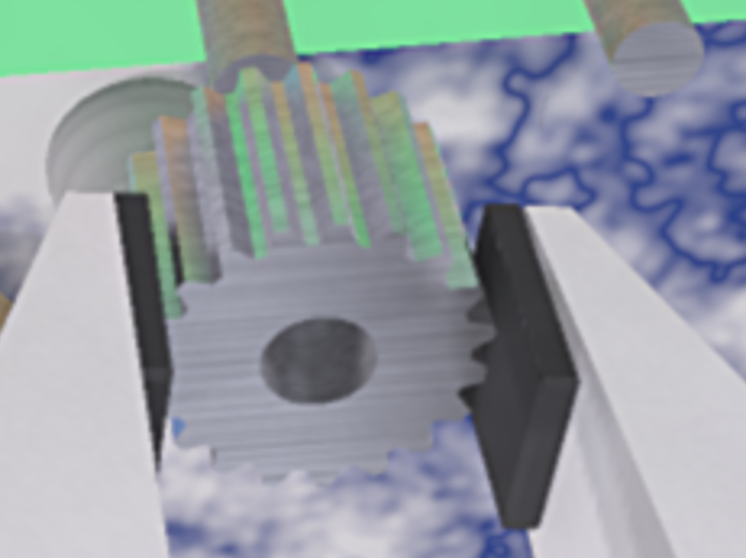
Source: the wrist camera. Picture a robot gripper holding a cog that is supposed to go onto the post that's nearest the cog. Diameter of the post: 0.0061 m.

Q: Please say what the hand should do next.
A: It's lined up and straight, so push it straight on.
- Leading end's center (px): (282, 193)
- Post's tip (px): (258, 90)
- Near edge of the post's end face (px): (250, 54)
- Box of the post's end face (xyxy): [212, 53, 303, 127]
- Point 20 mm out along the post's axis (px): (300, 289)
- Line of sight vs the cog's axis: 39.9 degrees
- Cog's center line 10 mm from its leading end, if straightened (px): (305, 299)
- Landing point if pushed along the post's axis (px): (261, 94)
